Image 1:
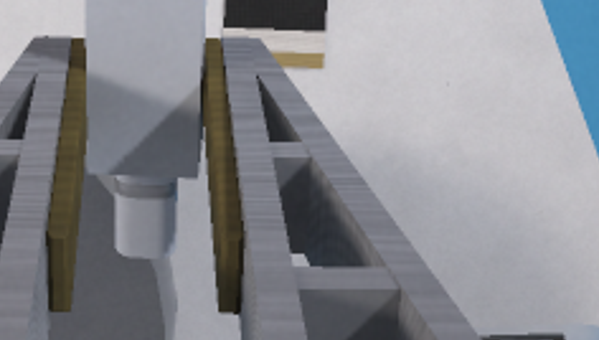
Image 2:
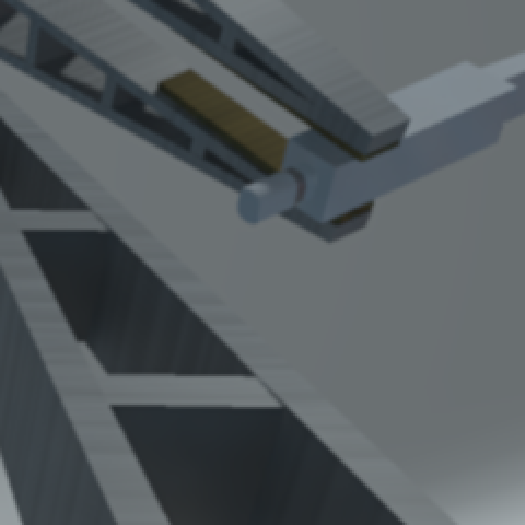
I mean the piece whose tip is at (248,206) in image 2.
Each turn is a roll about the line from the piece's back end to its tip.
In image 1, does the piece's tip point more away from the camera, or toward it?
away
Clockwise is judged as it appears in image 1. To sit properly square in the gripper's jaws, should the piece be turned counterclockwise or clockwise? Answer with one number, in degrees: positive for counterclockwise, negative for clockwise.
+5
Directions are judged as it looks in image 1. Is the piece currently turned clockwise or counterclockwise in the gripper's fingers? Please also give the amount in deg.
clockwise, 5 degrees
